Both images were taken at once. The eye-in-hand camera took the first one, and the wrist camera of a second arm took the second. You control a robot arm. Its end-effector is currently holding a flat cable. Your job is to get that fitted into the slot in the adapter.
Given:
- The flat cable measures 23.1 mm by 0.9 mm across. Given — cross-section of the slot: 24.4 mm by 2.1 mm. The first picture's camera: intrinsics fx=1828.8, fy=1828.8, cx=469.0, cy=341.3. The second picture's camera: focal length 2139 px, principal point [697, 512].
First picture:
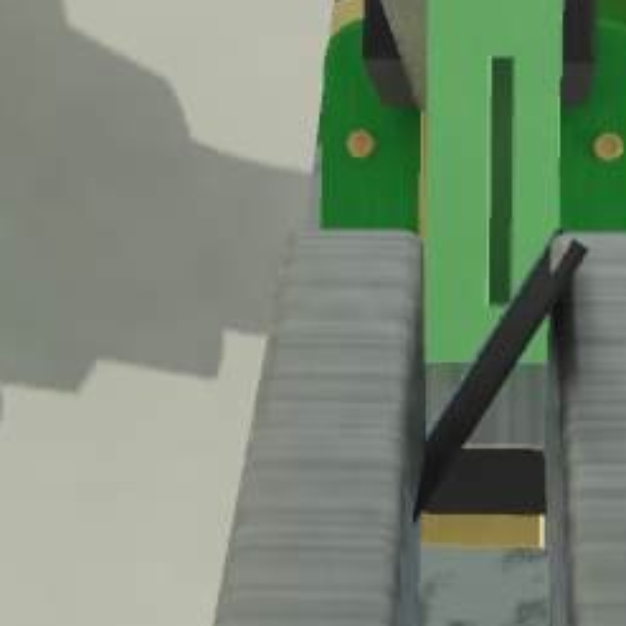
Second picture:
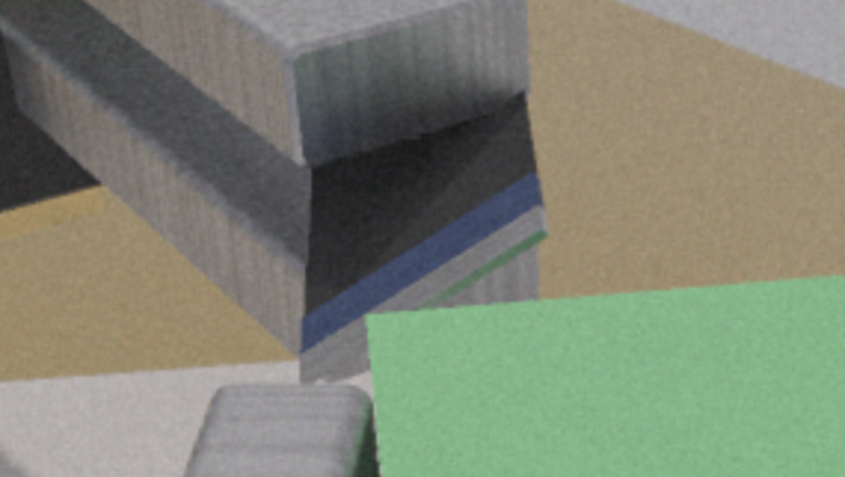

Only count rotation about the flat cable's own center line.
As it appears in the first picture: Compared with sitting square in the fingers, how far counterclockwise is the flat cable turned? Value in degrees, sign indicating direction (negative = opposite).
-32
